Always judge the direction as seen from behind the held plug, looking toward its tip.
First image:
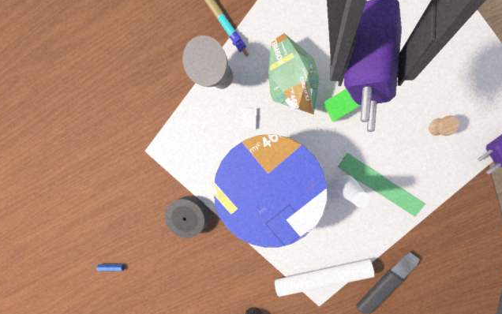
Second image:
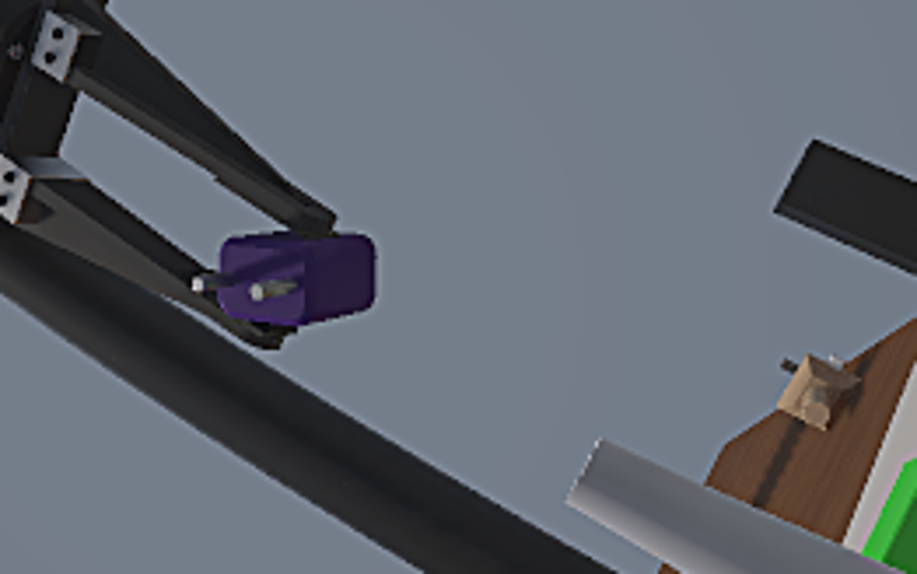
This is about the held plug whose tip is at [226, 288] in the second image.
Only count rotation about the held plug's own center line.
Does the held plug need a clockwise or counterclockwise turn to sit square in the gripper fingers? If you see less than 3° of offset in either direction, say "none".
counterclockwise
